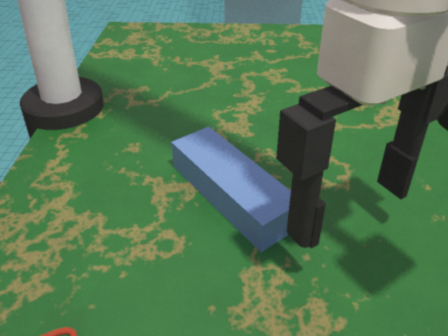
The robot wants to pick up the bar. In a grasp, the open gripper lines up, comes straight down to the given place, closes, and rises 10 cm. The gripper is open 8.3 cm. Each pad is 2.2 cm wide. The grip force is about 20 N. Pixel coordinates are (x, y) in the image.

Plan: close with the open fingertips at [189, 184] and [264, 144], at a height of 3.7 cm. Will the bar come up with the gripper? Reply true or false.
false
